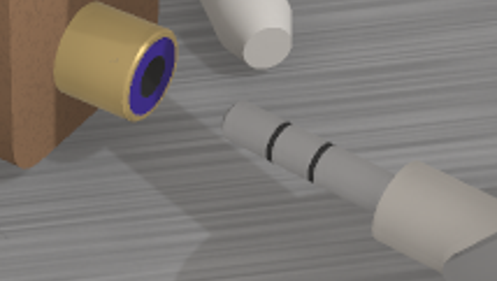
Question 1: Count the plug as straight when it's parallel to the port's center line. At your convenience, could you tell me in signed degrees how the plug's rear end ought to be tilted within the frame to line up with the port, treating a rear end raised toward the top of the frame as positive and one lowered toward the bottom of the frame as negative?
+4°
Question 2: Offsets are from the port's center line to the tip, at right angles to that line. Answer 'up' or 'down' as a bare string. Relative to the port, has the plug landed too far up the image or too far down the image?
down
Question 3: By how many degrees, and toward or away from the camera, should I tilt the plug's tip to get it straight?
4 degrees, toward the camera.
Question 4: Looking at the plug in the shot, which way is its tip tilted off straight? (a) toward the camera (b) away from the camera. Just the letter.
b
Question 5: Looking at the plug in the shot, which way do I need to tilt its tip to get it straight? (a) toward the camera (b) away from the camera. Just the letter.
a
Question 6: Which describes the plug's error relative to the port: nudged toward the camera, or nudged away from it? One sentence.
It's nudged away from the camera.
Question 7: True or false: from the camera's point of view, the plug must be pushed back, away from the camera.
False
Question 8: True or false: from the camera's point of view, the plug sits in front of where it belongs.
False
